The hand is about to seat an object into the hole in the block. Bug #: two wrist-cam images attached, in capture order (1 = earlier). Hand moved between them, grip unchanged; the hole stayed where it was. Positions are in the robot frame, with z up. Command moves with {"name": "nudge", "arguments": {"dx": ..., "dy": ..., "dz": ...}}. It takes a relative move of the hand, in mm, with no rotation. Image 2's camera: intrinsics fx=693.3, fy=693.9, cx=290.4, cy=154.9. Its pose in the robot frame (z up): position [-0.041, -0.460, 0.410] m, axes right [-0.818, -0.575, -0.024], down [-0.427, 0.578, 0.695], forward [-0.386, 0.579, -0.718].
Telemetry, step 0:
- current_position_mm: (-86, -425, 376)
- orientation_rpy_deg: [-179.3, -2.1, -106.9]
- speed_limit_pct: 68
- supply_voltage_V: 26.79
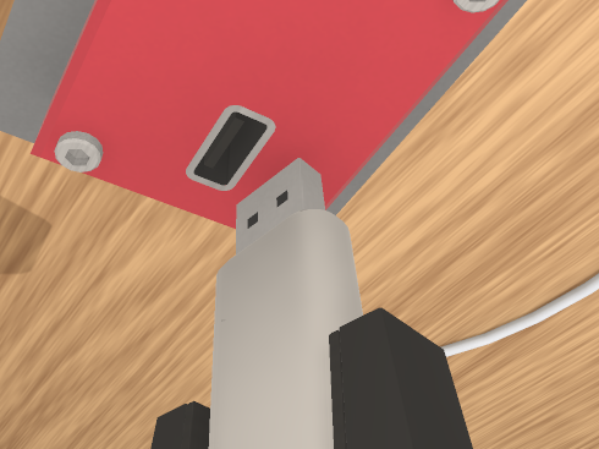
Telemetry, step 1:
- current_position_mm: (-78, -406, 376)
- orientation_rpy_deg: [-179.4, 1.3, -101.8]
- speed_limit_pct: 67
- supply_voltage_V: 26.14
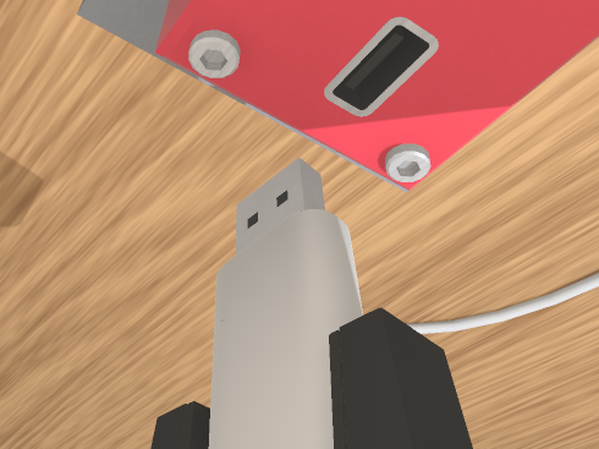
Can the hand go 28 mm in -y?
{"name": "nudge", "arguments": {"dx": 0, "dy": -28, "dz": 0}}
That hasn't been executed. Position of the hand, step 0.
(-86, -425, 376)
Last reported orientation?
[-179.4, 1.3, -101.8]
